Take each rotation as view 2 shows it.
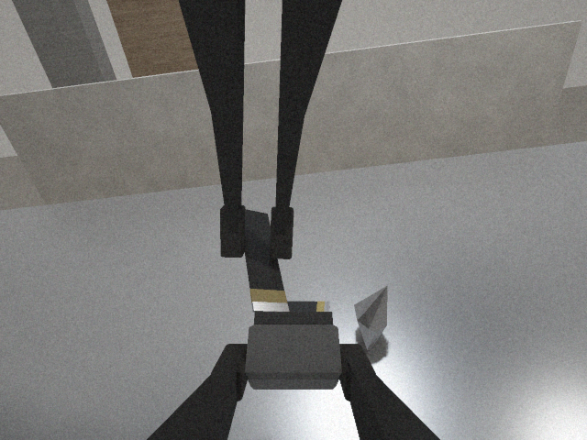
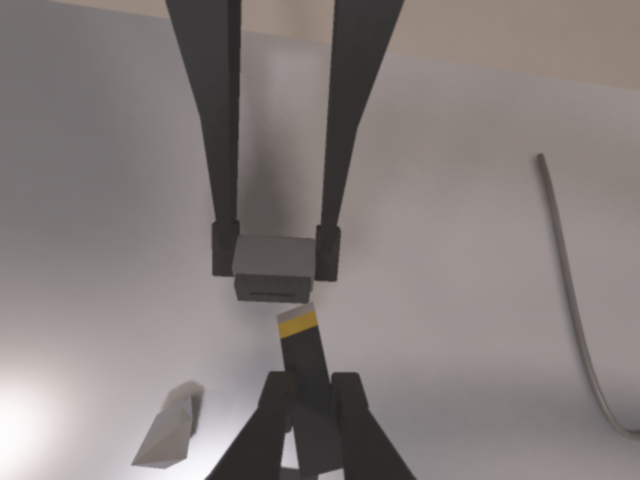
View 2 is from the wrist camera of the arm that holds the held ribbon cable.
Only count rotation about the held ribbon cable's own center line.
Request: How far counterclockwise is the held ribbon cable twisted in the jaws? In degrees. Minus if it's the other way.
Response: 25.9
